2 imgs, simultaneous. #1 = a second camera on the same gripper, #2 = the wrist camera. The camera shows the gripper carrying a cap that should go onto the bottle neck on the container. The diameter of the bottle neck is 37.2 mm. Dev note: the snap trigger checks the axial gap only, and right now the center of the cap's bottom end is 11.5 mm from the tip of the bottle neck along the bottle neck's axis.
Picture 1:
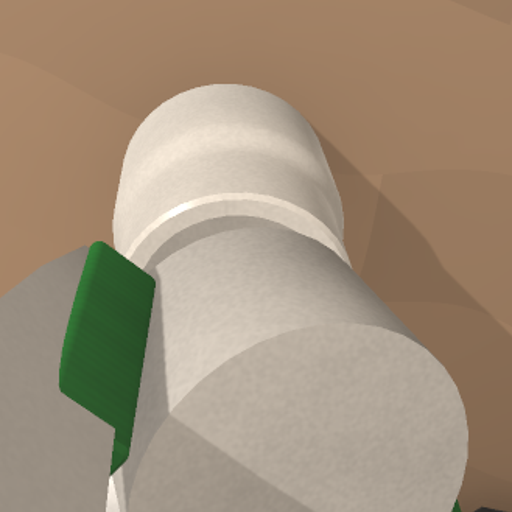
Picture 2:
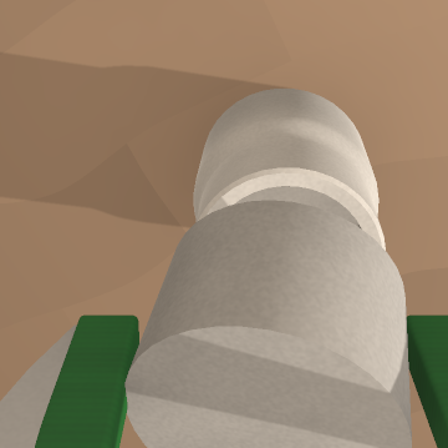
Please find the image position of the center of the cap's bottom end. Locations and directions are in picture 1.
(239, 361)
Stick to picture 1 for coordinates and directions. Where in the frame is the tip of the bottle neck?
(235, 304)
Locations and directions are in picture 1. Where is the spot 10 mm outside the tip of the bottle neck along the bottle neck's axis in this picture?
(239, 346)
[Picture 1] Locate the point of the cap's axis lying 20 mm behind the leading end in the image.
(292, 459)
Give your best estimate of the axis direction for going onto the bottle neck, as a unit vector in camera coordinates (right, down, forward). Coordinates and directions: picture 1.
[-0.04, -0.31, 0.95]
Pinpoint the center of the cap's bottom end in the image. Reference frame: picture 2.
(284, 291)
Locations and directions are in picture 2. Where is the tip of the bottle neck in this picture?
(287, 259)
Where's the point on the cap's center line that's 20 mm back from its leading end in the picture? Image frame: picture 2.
(267, 397)
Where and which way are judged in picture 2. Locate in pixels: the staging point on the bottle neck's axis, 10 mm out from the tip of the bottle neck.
(289, 291)
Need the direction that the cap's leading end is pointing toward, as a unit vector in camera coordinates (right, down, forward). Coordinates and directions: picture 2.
[0.19, -0.47, 0.86]
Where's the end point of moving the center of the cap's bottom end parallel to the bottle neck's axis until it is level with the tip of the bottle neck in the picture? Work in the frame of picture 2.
(283, 254)
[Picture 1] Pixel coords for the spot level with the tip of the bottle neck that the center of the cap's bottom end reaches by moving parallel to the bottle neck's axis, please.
(235, 311)
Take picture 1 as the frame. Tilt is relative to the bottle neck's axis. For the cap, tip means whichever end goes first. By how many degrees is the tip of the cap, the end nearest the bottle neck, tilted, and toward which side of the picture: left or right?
15° to the left
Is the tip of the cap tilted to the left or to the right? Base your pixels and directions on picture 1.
The tip is tilted to the left.
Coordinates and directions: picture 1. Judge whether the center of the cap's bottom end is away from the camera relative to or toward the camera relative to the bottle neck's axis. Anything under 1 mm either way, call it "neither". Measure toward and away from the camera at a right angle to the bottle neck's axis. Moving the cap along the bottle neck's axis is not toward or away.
away
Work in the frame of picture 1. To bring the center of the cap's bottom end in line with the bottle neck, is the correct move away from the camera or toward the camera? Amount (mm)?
toward, 1.2 mm
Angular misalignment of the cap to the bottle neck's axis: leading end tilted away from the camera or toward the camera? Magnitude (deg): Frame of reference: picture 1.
away, 3°
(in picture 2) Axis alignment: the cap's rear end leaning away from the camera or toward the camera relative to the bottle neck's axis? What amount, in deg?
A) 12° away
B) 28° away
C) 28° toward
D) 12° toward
A
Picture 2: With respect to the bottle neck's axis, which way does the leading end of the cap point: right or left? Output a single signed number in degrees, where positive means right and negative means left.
9
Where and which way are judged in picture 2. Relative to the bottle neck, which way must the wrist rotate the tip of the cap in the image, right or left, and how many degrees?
Left, 9 degrees
